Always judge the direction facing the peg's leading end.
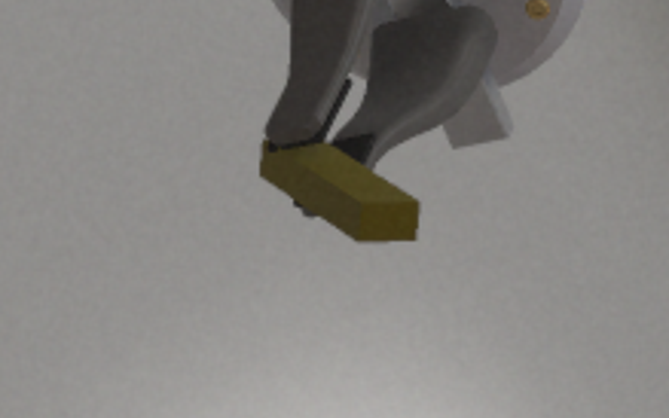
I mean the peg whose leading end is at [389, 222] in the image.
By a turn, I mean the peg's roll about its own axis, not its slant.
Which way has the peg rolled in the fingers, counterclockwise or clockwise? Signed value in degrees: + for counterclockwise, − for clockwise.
-30
